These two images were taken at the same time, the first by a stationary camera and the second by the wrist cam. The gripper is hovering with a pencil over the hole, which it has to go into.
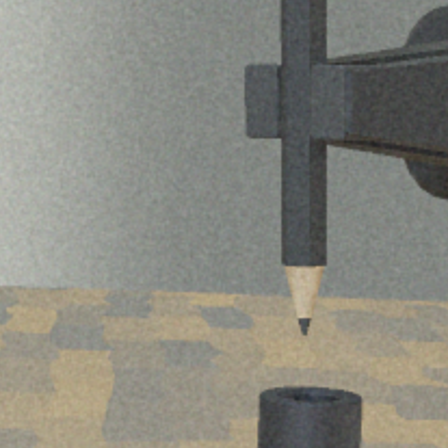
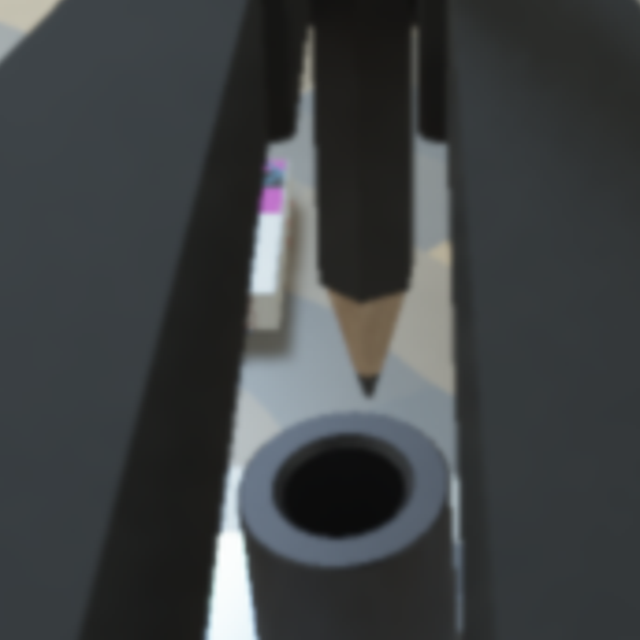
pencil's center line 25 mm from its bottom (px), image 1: (304, 210)
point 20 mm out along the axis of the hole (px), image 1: (315, 296)
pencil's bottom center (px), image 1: (304, 335)
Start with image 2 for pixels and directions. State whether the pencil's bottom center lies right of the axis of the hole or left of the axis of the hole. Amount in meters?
0.003 m right
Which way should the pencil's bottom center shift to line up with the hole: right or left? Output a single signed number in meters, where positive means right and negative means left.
-0.003
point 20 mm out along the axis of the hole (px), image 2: (326, 318)
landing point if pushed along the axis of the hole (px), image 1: (301, 392)
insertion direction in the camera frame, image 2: [0.06, 0.90, 0.43]
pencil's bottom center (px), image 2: (368, 395)
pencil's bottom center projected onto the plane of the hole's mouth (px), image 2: (377, 490)
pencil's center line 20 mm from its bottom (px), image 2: (366, 215)
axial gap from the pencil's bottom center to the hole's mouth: 0.012 m
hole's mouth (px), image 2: (343, 484)
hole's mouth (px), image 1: (311, 395)
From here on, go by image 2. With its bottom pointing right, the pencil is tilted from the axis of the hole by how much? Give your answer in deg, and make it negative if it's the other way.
-3
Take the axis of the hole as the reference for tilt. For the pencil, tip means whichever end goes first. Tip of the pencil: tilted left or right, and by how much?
Left by 3°
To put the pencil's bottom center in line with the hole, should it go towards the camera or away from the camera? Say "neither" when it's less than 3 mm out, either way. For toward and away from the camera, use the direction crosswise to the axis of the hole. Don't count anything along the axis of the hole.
neither
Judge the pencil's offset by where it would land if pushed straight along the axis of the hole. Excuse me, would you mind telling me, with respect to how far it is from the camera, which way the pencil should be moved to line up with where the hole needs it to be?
Farther from the camera
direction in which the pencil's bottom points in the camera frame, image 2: [0.00, 0.91, 0.42]
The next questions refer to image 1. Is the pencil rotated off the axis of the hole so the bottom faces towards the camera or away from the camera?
towards
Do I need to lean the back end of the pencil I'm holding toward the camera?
Yes.
